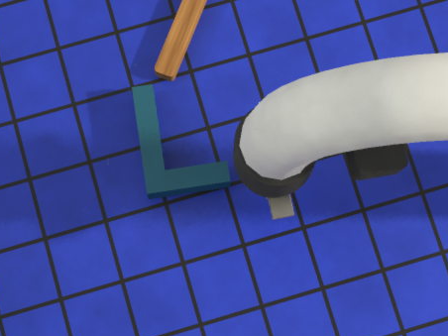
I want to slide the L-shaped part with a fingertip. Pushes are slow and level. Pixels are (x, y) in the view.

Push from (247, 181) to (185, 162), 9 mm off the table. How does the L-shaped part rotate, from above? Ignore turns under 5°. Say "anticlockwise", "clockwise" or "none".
none
